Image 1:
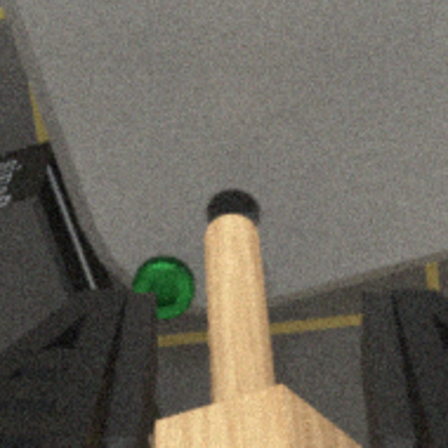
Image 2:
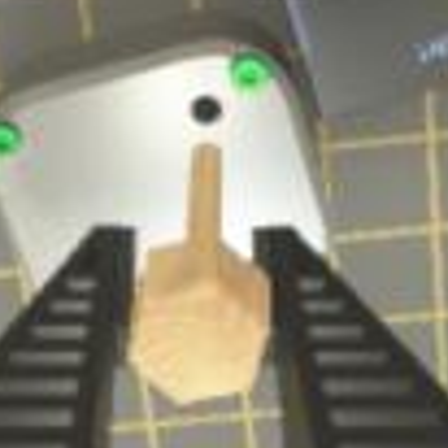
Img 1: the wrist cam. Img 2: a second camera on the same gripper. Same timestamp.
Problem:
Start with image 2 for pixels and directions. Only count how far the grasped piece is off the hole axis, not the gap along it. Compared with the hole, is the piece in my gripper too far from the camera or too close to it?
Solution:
It's too far from the camera.
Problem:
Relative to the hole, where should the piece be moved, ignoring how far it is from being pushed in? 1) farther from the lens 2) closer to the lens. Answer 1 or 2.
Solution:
2
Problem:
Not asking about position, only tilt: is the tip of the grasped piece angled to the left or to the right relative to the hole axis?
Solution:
Right
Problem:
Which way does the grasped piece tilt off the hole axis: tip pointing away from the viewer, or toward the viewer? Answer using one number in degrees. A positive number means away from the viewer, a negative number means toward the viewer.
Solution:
3
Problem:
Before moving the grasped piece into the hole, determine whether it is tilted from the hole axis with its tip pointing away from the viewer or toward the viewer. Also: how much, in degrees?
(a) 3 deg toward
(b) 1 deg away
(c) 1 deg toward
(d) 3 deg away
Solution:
d
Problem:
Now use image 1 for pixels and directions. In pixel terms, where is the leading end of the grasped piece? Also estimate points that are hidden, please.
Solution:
(231, 239)
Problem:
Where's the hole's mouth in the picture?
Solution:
(232, 216)
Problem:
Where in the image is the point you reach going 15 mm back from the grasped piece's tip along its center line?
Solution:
(240, 349)
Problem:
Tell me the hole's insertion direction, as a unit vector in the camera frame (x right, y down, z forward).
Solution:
[0.00, -0.23, 0.97]
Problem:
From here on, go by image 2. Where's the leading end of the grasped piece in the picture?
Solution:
(207, 155)
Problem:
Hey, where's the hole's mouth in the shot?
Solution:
(205, 110)
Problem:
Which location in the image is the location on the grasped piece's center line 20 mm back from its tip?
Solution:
(202, 239)
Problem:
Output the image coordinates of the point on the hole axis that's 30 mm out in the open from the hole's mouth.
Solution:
(213, 238)
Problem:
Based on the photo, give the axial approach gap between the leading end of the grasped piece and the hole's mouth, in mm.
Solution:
8.4 mm
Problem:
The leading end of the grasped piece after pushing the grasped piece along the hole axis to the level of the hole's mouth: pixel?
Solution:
(205, 123)
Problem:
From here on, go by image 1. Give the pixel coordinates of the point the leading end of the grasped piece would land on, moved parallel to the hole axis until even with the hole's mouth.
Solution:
(233, 192)
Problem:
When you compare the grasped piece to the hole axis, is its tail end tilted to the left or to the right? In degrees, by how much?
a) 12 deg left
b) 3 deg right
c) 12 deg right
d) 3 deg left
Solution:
b
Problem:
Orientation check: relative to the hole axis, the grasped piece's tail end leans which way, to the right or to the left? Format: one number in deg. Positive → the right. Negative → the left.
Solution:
3
